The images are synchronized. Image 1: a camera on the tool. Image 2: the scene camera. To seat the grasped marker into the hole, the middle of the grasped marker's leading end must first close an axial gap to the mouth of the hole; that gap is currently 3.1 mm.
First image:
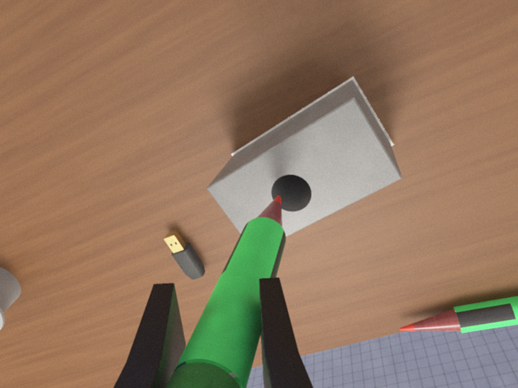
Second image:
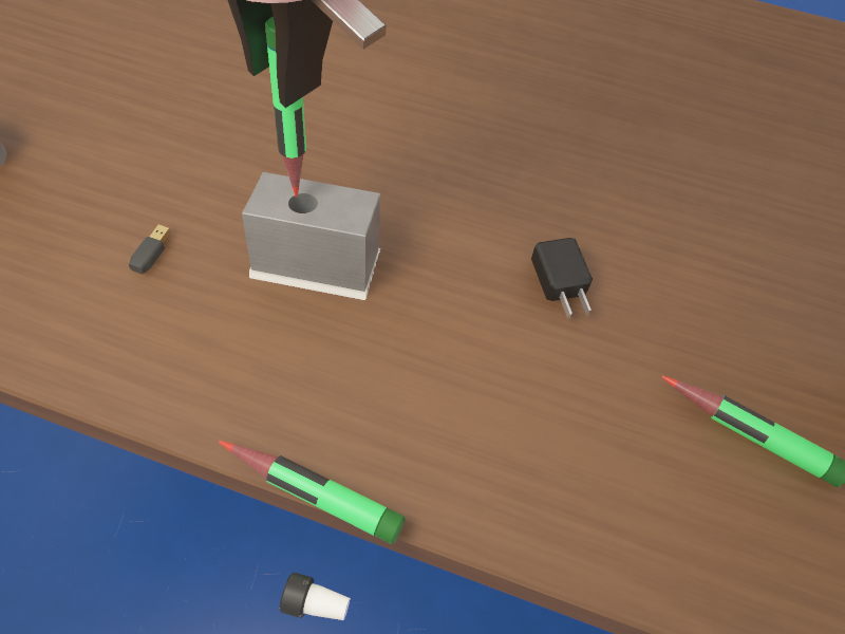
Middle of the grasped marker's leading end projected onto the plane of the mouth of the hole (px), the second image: [296, 199]
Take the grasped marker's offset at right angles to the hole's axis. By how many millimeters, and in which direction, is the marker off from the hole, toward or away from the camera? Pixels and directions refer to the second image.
3.5 mm away from the camera
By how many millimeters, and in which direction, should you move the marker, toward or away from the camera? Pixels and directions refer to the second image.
3.5 mm toward the camera
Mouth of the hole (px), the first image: [291, 193]
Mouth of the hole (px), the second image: [303, 203]
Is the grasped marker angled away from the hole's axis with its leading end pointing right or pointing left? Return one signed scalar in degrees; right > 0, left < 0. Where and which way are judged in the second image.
0
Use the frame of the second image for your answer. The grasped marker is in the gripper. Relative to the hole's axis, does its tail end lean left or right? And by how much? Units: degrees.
0 degrees
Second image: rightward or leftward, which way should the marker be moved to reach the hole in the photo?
rightward
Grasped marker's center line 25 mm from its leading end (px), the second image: [293, 163]
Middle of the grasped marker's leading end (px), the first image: [278, 197]
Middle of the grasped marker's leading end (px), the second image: [296, 195]
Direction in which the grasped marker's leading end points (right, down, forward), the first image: [0.19, -0.39, 0.90]
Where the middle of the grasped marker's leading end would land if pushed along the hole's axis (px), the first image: [279, 194]
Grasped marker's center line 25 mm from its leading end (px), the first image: [269, 223]
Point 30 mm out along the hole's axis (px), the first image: [281, 224]
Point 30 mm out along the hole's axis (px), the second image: [300, 164]
